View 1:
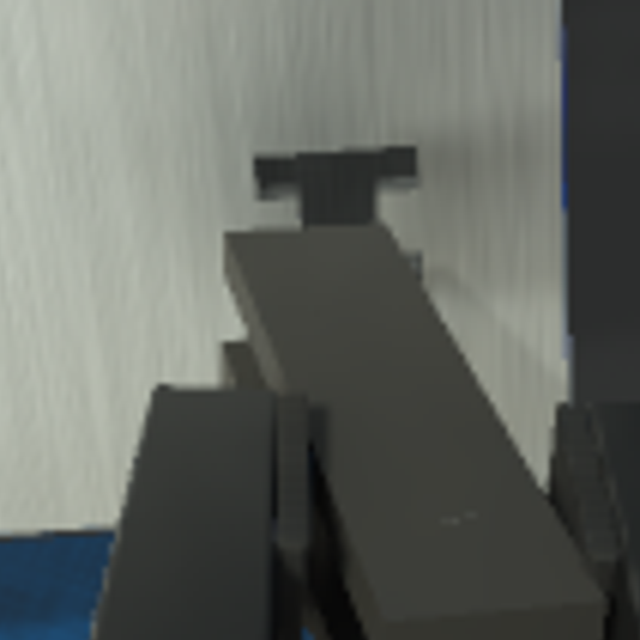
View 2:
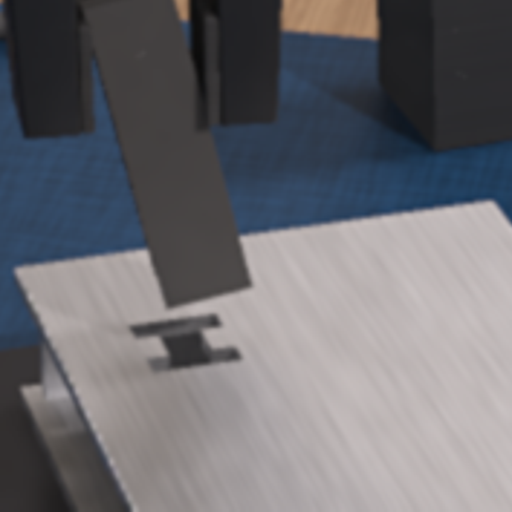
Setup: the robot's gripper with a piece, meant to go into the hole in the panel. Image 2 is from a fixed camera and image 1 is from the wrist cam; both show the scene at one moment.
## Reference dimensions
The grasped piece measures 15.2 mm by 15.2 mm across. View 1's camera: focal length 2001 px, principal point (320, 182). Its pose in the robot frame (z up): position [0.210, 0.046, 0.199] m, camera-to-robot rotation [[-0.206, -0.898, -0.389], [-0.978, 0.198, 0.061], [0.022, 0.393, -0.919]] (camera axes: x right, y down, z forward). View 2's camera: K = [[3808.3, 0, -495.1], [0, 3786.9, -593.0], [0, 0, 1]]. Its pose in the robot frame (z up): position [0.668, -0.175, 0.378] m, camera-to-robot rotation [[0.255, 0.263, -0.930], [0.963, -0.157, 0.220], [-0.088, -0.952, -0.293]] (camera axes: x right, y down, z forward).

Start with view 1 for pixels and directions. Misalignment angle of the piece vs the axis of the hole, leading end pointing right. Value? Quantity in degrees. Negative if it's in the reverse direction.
-11
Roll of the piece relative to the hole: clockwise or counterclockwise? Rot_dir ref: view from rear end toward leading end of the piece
clockwise
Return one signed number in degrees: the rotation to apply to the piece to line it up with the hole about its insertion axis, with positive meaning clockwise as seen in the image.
-7
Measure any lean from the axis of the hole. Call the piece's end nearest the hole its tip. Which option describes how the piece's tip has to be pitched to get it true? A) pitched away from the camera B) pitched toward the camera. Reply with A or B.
A
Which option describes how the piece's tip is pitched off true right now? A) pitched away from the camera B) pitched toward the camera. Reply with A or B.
B
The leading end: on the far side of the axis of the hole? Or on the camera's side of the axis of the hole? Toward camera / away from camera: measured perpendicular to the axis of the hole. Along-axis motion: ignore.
far side
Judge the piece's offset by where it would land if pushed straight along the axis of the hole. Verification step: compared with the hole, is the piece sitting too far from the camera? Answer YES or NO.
YES
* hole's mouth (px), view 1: (340, 226)
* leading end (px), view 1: (301, 301)
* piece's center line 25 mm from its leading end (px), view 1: (366, 442)
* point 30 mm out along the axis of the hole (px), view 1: (351, 376)
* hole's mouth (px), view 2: (185, 342)
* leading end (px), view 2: (202, 276)
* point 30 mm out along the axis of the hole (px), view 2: (179, 188)
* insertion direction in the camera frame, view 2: [0.09, 0.95, 0.29]
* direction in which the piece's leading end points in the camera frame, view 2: [0.28, 0.92, 0.27]
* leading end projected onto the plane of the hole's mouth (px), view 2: (204, 332)
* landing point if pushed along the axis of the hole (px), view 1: (300, 251)
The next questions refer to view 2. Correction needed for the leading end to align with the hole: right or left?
left
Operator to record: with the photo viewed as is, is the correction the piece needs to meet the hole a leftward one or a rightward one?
Leftward
